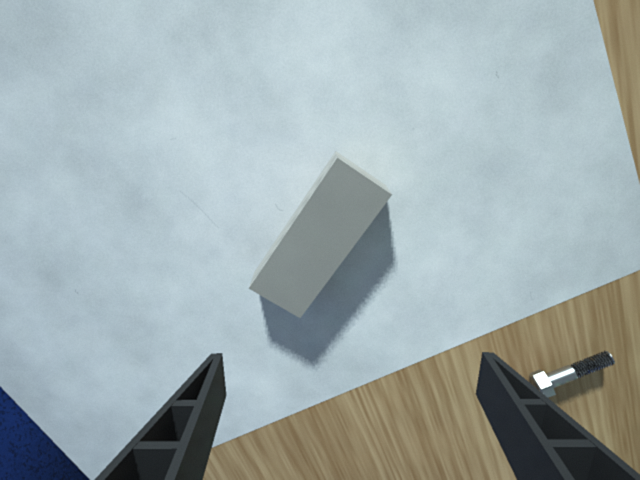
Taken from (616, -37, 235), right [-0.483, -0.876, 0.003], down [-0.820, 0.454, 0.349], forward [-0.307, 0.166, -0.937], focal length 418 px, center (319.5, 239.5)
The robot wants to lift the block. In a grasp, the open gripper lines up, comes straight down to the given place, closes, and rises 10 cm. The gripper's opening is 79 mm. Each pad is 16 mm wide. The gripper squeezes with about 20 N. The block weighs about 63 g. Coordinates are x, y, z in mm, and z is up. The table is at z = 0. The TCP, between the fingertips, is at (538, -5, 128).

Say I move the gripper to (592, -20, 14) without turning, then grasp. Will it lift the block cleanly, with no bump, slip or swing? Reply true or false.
false

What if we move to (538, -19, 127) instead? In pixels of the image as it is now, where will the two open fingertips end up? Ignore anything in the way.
(263, 354) and (520, 353)

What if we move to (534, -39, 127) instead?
(324, 338) and (585, 337)

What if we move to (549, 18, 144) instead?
(118, 414) and (404, 413)

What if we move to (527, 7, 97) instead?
(229, 356) and (430, 356)
